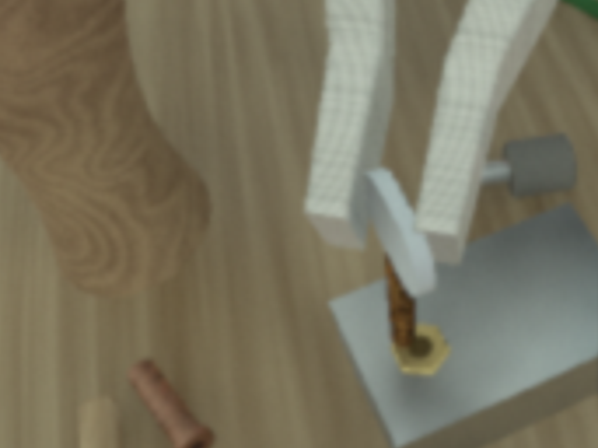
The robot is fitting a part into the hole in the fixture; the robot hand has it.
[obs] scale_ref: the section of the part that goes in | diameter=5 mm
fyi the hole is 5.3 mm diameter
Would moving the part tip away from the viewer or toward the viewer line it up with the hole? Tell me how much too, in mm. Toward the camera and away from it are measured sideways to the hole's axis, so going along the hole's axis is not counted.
1.1 mm toward
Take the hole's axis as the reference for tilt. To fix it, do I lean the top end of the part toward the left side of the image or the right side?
Left side
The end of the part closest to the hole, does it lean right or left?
It leans left.
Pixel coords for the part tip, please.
(402, 337)
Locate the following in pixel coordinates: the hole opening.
(420, 346)
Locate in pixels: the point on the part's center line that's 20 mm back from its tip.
(400, 284)
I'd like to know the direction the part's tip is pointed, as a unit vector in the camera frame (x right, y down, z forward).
[0.01, 0.47, 0.88]
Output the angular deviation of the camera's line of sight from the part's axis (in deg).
26.8
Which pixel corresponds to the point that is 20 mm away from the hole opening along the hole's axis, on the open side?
(413, 294)
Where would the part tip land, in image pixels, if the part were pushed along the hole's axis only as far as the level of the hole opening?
(404, 344)
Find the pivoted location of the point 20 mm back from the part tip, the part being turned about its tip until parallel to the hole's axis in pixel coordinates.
(393, 283)
